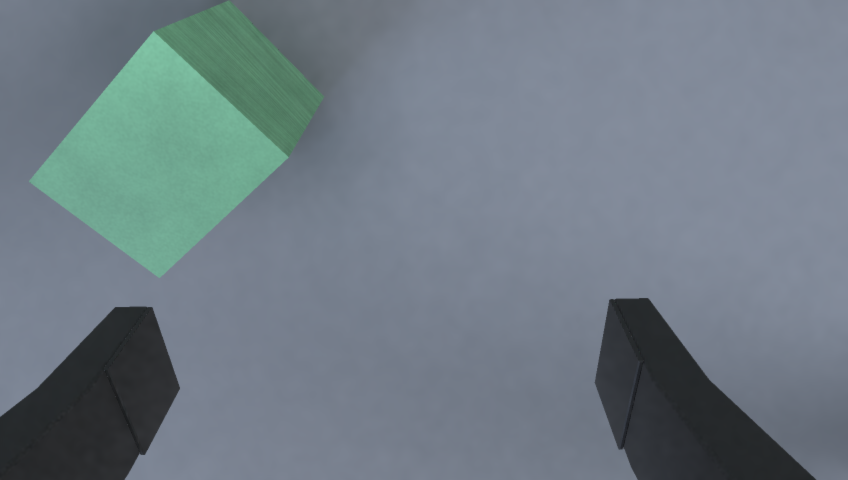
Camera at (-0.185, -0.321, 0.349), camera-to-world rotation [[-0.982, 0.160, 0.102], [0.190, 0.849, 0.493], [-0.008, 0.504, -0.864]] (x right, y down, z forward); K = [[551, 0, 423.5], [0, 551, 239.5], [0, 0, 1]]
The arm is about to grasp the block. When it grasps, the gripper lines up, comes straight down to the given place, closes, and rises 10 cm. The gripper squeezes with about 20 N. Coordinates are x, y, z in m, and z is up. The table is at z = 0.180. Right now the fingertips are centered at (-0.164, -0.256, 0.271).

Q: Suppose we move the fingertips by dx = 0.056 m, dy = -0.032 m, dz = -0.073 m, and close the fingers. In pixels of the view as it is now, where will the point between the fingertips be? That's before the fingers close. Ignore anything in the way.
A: (180, 113)

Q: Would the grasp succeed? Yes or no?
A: Yes

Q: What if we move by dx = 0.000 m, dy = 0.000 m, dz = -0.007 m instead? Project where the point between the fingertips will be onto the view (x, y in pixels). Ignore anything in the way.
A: (385, 322)

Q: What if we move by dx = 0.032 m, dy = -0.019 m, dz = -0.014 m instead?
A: (206, 249)

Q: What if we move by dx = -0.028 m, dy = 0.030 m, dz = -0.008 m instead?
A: (539, 404)

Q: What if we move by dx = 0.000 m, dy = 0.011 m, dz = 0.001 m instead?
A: (395, 392)

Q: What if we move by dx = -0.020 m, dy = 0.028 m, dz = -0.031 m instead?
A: (494, 336)

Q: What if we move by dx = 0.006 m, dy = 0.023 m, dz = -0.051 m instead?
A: (393, 287)

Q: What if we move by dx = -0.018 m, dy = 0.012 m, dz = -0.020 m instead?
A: (480, 316)

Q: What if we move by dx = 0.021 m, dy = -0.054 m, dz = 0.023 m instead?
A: (53, 126)
